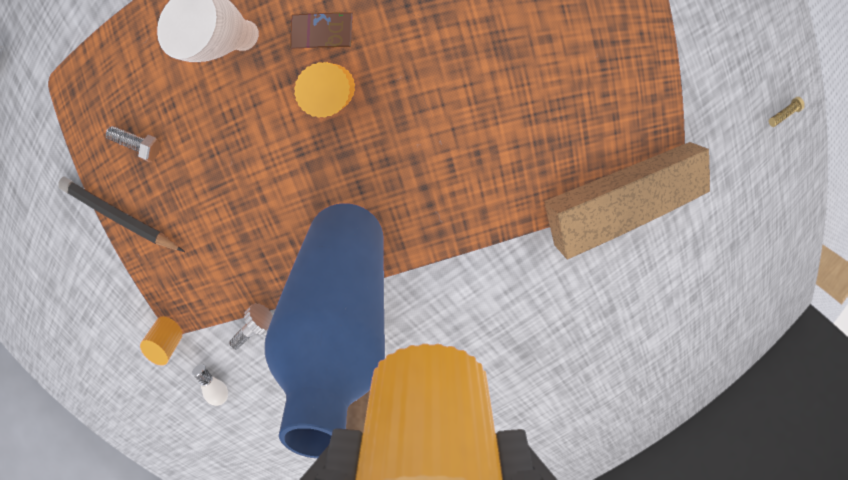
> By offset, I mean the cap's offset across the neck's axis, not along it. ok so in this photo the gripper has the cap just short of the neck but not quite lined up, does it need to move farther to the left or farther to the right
farther to the left

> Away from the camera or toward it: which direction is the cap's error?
Toward the camera.

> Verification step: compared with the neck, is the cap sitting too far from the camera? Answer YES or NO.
NO

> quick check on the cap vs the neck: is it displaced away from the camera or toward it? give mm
toward the camera, 31.2 mm

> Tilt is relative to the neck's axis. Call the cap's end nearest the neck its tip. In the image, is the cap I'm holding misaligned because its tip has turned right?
Yes
